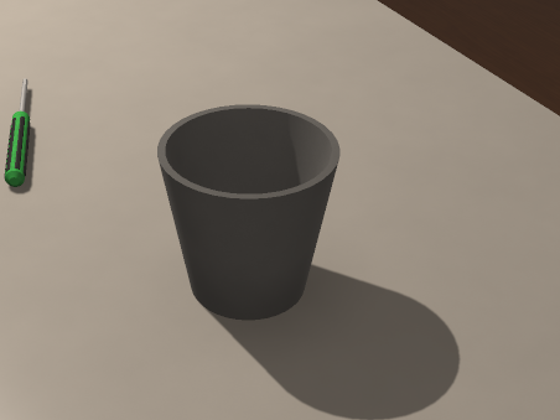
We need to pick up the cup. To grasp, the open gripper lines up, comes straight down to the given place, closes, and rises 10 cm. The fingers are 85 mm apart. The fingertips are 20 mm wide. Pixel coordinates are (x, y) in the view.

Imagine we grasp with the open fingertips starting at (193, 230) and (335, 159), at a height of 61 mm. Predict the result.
It's held firmly, and lifts cleanly.
